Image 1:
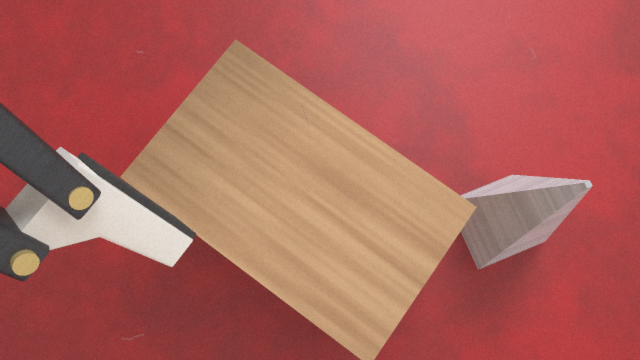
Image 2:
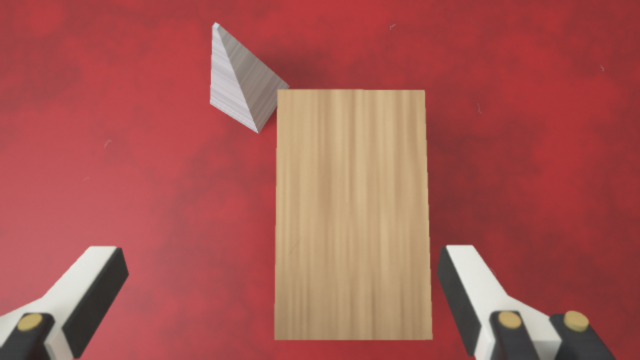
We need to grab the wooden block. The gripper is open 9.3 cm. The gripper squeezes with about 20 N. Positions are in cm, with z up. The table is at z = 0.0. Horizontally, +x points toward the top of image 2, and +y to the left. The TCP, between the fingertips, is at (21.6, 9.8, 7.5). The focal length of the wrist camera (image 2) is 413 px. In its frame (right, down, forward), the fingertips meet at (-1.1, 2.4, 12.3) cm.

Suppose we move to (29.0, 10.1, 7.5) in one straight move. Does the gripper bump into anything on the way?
No.

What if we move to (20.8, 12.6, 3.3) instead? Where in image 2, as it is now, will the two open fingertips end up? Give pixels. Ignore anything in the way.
(102, 272) and (337, 271)

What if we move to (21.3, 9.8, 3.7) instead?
(170, 262) and (410, 261)

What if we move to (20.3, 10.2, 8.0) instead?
(100, 308) and (430, 306)
